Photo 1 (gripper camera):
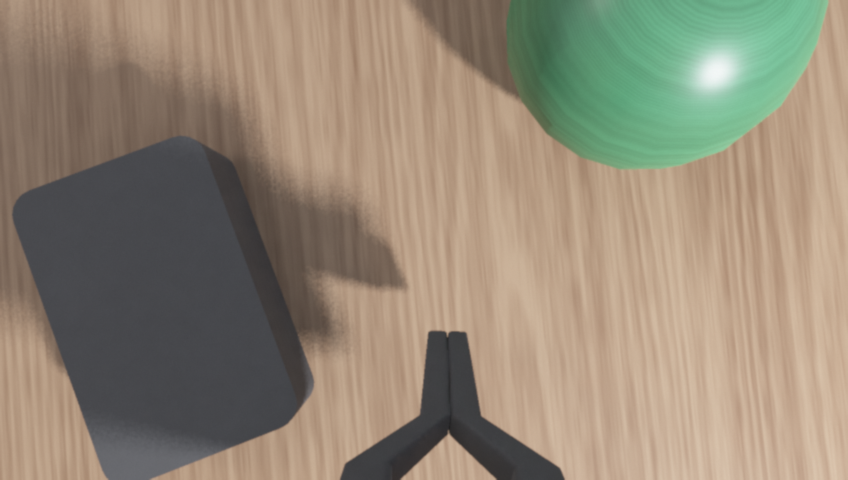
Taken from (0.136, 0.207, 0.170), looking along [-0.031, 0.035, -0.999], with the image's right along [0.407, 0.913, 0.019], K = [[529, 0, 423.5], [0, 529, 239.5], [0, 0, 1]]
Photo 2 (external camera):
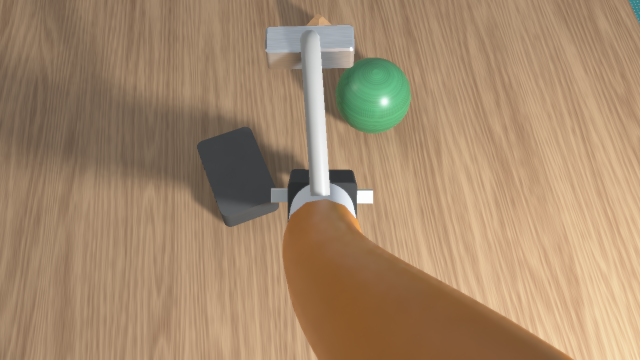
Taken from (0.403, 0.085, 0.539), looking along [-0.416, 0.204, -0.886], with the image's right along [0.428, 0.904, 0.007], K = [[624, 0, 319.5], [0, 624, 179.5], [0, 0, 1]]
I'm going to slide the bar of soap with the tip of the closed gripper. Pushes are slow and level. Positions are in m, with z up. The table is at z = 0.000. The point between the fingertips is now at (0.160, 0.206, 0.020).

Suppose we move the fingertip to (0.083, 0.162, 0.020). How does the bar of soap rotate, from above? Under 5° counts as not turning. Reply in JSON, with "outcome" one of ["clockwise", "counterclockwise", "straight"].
{"outcome": "counterclockwise"}
